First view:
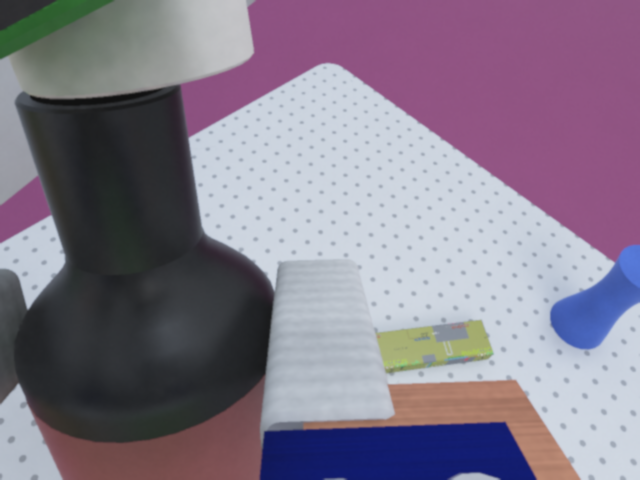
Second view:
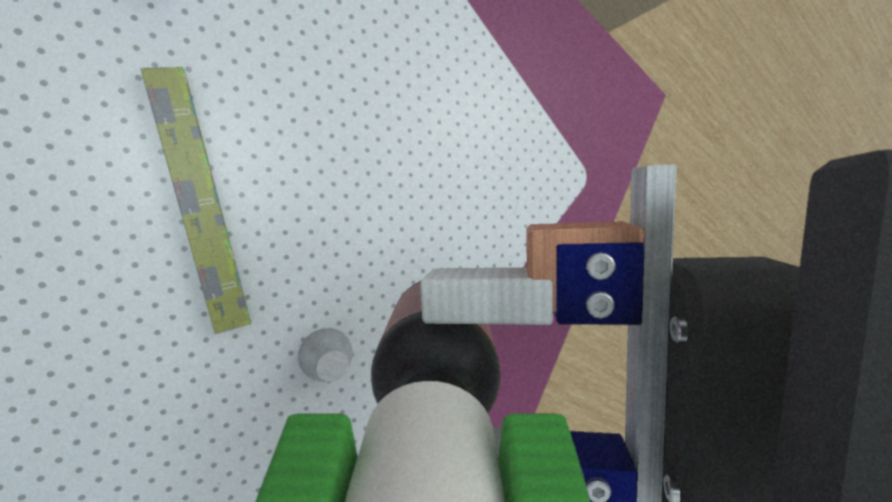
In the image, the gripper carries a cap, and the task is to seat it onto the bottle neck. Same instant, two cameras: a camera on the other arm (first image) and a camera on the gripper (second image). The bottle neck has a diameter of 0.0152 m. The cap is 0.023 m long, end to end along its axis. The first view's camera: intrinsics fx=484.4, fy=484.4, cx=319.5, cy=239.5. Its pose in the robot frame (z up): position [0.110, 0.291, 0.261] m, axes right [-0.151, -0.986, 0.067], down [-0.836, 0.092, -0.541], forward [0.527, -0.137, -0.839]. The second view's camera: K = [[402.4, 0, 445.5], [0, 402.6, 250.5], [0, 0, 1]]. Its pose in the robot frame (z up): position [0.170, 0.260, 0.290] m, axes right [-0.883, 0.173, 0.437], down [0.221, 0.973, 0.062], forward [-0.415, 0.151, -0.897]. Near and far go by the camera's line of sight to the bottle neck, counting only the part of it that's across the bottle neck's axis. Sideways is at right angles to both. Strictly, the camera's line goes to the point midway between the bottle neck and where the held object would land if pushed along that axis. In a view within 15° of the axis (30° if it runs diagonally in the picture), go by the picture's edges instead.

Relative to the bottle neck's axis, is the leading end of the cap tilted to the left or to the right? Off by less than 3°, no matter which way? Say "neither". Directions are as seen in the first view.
Right
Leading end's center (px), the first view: (144, 68)
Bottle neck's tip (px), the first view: (100, 88)
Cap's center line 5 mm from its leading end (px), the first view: (128, 11)
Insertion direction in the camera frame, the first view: [0.01, 0.86, 0.51]
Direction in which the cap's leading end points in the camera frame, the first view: [0.10, 0.85, 0.51]
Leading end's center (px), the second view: (429, 437)
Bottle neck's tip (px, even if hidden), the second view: (430, 454)
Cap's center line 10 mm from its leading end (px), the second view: (427, 484)
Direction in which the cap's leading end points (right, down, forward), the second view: [0.00, -0.24, 0.97]
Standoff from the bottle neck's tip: 1.9 mm
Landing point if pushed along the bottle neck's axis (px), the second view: (430, 430)
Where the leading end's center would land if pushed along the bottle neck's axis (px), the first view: (147, 87)
